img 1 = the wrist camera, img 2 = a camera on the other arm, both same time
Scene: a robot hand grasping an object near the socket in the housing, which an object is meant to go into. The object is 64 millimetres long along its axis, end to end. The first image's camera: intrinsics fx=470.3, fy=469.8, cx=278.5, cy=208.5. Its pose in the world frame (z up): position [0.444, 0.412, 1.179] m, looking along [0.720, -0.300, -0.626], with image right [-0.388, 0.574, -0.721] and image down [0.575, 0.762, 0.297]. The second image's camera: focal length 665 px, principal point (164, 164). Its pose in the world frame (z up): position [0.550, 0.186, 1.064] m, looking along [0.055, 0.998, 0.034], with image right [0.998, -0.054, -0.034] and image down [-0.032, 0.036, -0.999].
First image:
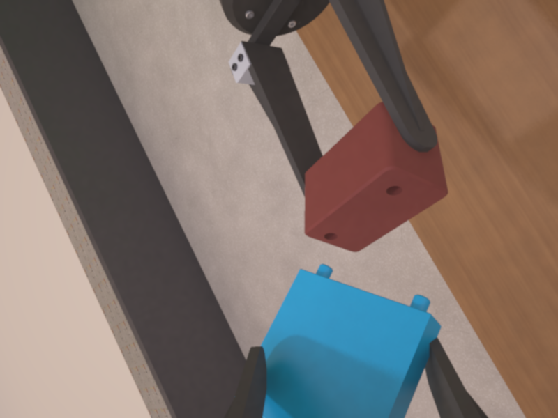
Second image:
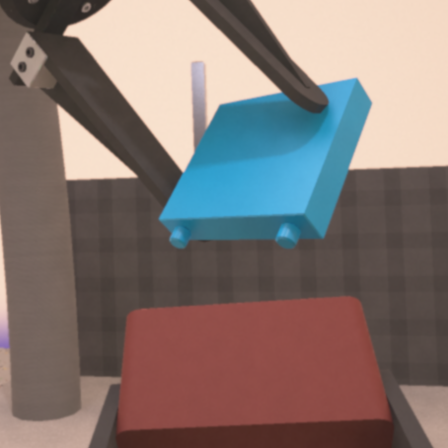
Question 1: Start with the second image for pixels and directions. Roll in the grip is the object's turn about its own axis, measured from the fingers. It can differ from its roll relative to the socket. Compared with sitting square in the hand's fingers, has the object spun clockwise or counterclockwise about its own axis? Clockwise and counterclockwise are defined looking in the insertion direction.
counterclockwise
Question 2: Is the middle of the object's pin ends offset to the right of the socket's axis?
no
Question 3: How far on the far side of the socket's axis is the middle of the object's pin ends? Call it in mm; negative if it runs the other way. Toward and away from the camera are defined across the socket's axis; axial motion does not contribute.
-0.8
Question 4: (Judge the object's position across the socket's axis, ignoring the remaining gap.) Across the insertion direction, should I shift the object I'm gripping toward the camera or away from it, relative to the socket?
I should shift it away from the camera.
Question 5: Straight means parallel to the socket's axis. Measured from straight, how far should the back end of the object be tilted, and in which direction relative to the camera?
16°, away from the camera
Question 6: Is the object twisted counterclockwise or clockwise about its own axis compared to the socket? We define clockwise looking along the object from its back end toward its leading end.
clockwise
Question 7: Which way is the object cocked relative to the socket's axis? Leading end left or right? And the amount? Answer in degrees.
25 degrees left
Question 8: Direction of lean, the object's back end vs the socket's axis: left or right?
right
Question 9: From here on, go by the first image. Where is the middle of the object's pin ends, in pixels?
(371, 280)
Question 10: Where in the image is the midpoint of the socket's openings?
(360, 215)
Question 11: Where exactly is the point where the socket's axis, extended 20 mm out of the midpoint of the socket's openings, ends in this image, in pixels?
(362, 255)
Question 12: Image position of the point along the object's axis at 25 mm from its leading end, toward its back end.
(344, 338)
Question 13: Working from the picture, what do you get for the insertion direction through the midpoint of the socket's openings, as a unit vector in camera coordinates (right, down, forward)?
[0.04, -0.83, 0.56]
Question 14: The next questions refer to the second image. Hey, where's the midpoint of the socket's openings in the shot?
(251, 329)
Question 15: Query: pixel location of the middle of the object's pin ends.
(227, 244)
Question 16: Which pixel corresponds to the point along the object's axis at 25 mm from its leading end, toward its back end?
(254, 184)
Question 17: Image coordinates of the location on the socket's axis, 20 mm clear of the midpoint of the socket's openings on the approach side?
(246, 276)
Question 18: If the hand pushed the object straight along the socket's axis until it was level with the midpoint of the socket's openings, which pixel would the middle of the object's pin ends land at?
(232, 328)
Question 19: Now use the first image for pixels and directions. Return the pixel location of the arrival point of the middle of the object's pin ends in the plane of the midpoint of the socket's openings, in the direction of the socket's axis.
(365, 209)
